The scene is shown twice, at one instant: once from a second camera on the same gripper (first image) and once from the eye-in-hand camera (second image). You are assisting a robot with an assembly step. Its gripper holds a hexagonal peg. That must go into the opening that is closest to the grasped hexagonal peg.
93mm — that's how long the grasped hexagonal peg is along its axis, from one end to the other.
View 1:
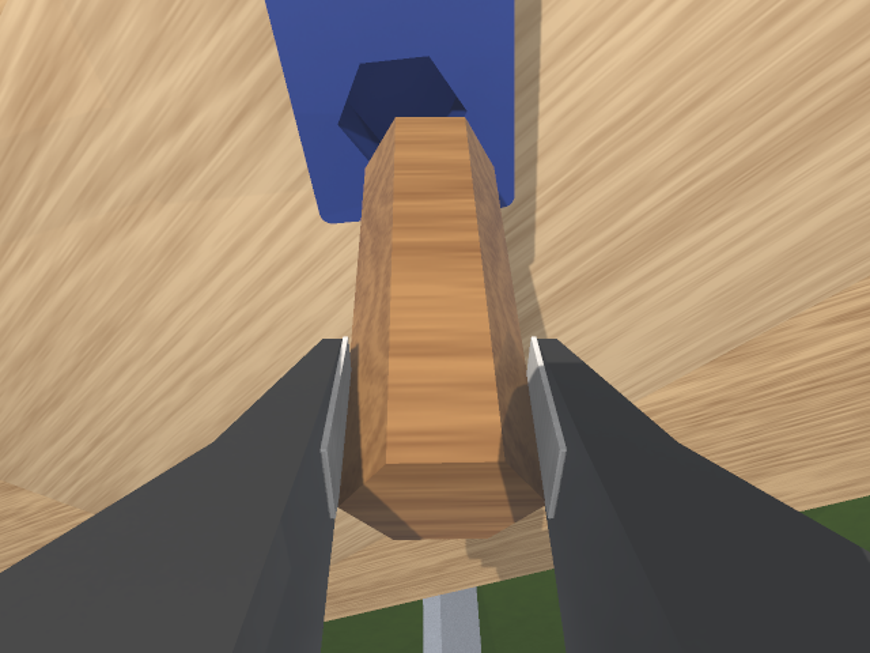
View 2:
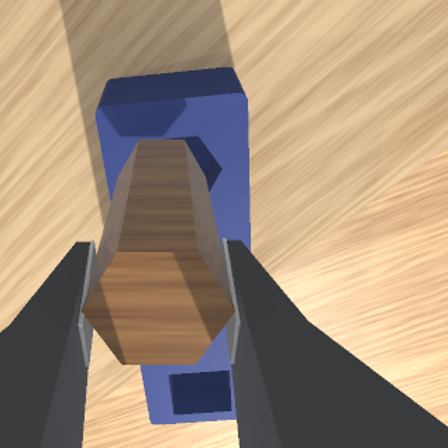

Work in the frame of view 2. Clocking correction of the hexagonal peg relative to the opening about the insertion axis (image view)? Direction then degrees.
CCW 6 deg
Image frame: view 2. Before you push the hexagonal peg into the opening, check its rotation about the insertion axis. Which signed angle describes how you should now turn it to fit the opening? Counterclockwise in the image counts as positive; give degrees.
+6°
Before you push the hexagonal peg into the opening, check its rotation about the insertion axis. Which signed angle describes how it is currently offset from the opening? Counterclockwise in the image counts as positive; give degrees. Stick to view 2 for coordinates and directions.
-6°
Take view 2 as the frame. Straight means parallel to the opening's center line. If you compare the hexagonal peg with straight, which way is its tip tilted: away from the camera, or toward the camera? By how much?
Away from the camera, 7 degrees
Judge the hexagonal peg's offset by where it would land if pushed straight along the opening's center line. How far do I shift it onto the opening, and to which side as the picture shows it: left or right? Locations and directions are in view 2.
7.2 mm to the right
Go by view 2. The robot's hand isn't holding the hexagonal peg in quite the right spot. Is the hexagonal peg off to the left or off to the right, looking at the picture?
It's off to the left.
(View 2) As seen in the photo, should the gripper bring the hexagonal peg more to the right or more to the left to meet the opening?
It should bring it more to the right.
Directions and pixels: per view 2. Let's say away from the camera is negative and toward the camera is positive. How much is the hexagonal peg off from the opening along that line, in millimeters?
+6.5 mm
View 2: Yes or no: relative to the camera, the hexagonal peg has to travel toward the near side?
No
